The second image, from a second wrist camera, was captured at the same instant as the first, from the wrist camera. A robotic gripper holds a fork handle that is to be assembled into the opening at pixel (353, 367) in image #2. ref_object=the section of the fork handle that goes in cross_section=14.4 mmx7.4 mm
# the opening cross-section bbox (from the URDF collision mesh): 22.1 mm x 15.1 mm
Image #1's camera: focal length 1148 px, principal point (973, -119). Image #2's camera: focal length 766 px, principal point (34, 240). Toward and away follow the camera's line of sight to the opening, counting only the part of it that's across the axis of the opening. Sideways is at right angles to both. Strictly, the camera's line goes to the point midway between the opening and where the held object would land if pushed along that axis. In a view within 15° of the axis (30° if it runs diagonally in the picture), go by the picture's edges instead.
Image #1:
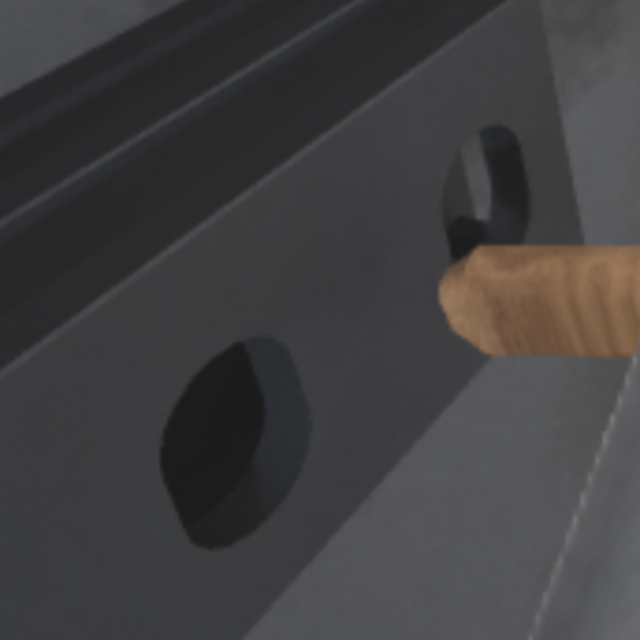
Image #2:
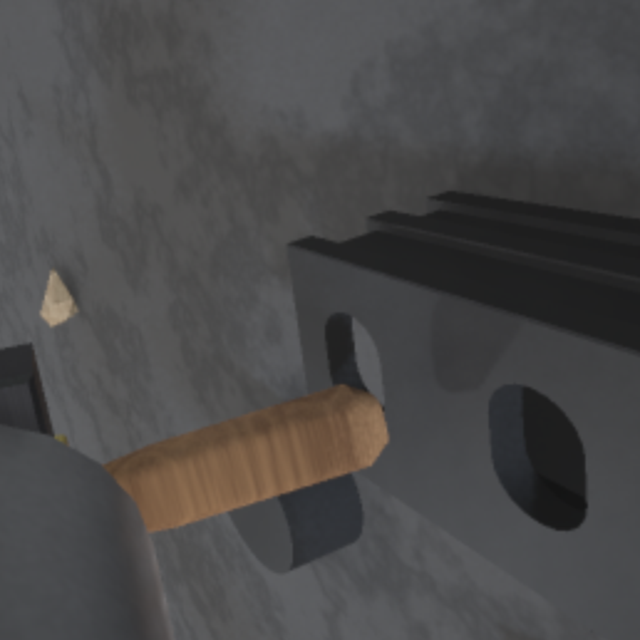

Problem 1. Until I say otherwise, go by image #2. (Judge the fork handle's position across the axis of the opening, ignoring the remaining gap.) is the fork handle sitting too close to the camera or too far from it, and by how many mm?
too close to the camera, 13 mm
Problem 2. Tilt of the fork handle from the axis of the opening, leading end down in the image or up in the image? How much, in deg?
Down, 4 degrees
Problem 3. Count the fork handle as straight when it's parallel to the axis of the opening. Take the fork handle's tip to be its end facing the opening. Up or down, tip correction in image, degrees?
Up 4°
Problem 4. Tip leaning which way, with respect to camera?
Toward the camera.
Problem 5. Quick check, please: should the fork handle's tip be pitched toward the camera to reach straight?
No
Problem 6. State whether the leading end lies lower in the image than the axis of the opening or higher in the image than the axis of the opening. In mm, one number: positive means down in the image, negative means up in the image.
9
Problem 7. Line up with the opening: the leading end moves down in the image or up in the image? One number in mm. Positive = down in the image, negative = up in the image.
-9
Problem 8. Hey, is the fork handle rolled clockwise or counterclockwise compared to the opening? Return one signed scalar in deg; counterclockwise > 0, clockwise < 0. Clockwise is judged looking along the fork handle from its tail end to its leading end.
7
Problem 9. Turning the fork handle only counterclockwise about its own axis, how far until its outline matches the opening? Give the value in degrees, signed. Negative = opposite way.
-7
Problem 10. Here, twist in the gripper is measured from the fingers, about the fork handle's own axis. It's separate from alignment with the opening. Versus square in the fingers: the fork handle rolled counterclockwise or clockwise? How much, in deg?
Counterclockwise, 11 degrees
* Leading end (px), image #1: (455, 300)
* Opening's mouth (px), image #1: (488, 205)
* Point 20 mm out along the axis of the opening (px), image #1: (622, 235)
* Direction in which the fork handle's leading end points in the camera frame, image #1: [-0.99, 0.04, 0.11]
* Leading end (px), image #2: (378, 417)
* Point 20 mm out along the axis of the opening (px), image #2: (262, 402)
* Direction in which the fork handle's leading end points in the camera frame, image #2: [0.96, -0.29, 0.02]
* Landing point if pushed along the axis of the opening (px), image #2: (417, 402)
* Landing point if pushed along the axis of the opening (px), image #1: (399, 286)
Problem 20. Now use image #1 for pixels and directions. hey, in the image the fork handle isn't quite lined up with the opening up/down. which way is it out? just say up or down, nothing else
down
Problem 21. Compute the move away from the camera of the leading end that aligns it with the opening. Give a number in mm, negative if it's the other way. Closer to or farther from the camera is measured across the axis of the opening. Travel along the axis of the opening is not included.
11
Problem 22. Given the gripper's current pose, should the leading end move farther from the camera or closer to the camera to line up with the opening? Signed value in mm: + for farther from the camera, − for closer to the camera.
11
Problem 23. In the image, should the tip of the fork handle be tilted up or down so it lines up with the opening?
up
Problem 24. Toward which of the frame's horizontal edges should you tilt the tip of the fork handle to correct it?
Toward the top edge
